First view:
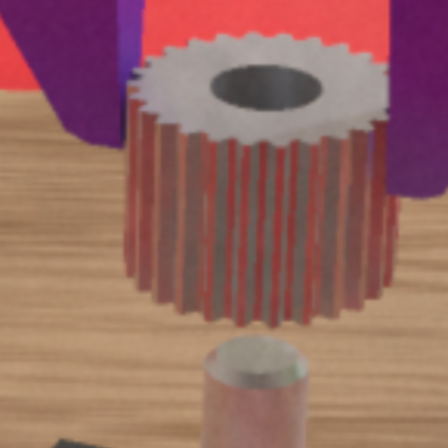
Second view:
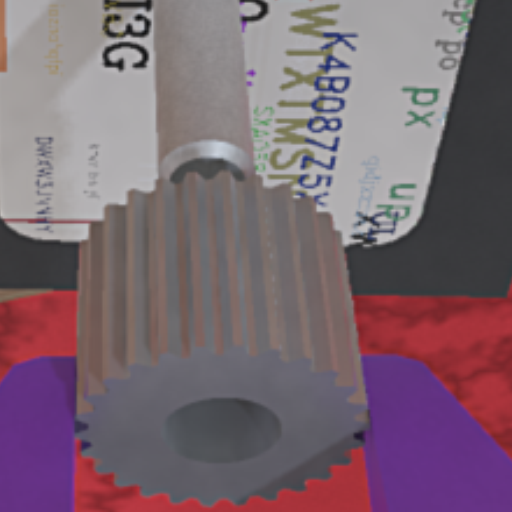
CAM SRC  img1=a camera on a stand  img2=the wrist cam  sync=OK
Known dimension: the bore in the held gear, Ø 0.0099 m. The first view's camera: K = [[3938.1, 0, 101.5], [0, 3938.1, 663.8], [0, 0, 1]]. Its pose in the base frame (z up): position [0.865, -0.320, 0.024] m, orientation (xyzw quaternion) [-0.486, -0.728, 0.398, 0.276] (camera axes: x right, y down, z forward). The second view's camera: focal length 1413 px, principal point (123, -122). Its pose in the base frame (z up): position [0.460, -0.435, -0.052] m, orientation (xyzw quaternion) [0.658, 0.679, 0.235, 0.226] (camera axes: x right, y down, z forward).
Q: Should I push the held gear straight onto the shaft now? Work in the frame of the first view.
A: Yes. It's lined up and straight, so push it straight on.

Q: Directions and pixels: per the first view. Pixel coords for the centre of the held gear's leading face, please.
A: (259, 265)

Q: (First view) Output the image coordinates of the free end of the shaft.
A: (256, 354)

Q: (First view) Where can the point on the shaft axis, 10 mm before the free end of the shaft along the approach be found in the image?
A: (260, 253)

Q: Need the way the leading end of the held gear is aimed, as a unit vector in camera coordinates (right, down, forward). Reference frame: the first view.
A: [-0.01, 0.85, 0.53]

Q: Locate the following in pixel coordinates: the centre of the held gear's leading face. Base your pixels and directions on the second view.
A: (211, 257)

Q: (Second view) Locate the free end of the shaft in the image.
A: (207, 182)

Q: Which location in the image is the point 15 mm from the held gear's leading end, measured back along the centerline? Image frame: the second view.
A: (220, 407)

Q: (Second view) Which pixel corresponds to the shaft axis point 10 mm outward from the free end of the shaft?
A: (212, 269)

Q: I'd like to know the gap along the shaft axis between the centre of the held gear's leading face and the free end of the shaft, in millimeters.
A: 8.8 mm

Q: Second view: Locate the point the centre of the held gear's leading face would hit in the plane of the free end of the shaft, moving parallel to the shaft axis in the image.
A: (206, 181)

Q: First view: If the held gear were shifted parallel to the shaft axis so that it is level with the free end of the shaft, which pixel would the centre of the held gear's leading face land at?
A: (256, 353)
